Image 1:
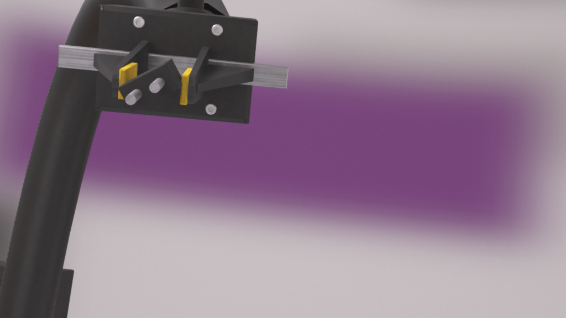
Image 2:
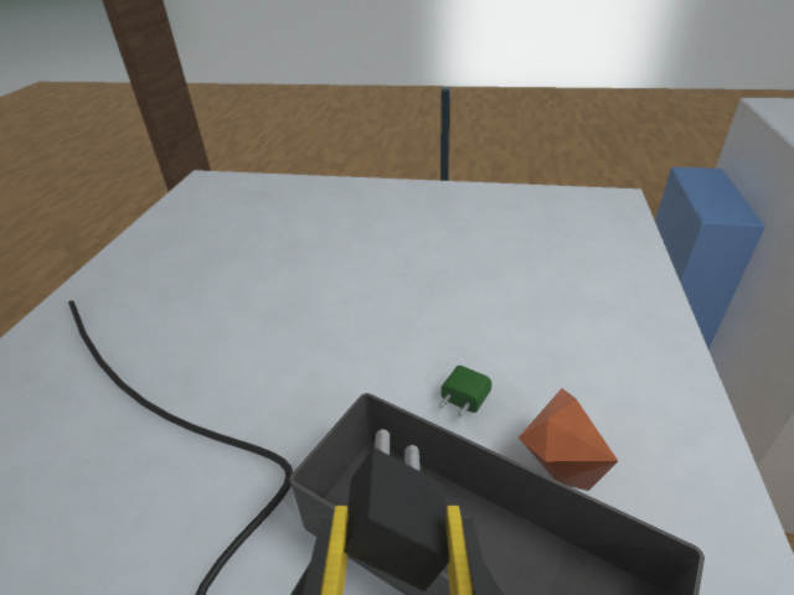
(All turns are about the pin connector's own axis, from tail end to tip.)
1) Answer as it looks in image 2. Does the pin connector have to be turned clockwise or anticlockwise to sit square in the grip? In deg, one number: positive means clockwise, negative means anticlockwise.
-32

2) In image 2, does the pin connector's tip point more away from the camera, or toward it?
away

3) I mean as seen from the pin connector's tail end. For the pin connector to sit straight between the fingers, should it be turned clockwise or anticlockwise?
anticlockwise
